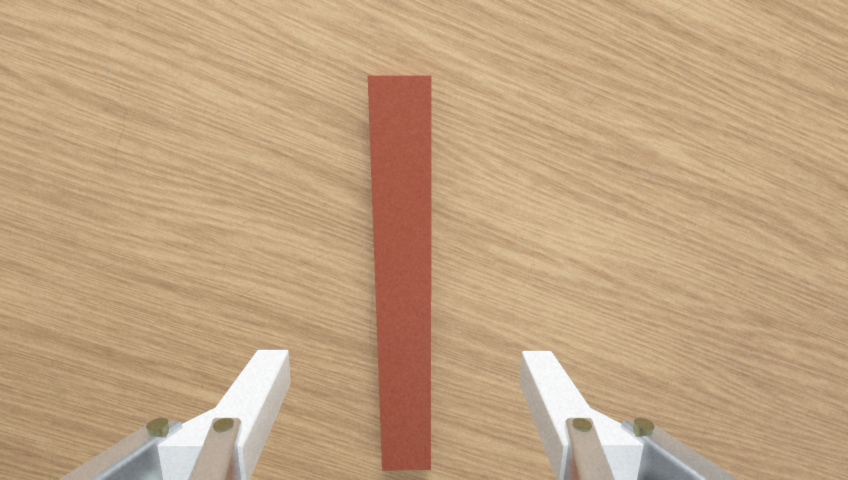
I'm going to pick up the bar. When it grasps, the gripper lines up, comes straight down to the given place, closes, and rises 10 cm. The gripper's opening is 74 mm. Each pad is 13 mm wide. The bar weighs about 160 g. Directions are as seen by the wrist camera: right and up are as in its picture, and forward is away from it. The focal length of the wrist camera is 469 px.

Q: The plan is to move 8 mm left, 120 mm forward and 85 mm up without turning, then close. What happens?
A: The fingers miss it, and close on air.

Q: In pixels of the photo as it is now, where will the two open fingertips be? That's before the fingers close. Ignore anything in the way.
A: (335, 162) and (464, 165)

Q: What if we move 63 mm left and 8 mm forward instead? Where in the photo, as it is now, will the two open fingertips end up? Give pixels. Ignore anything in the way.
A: (108, 360) and (329, 361)

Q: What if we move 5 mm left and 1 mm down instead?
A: (274, 369) and (504, 370)

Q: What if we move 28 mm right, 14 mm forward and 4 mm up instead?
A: (380, 344) and (590, 346)

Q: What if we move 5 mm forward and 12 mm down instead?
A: (294, 398) and (517, 398)

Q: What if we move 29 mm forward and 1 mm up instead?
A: (311, 342) and (504, 343)

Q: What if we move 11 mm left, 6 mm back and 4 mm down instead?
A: (247, 387) and (488, 388)

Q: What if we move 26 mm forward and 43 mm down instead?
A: (309, 463) and (506, 463)
